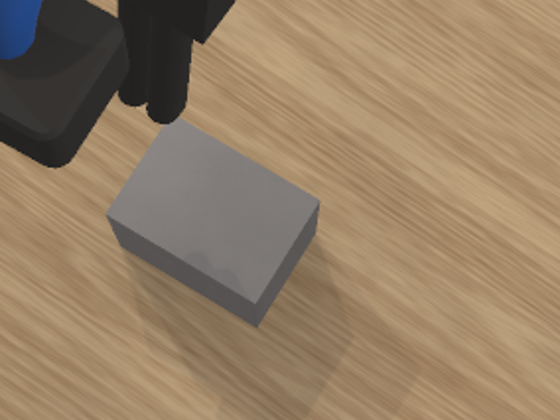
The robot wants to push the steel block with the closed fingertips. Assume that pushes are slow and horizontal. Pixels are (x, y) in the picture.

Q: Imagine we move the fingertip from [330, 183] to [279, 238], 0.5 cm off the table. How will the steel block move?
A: It slides, and turns clockwise by about 15° (seen from above).
